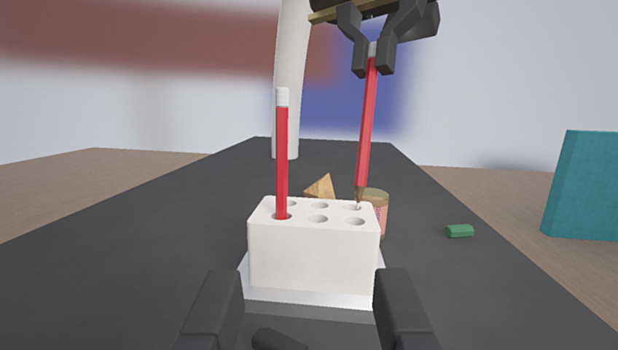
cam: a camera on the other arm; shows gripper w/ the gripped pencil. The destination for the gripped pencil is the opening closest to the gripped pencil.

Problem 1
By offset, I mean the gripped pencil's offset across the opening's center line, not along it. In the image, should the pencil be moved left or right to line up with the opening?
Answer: Left

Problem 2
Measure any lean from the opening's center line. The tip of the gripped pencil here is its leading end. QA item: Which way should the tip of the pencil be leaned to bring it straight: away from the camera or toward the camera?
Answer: The tip should be leaned 19° away from the camera.

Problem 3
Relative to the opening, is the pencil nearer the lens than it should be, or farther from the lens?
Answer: Farther

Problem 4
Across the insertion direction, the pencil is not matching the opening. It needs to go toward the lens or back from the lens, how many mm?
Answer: Toward the lens, 5.2 mm.
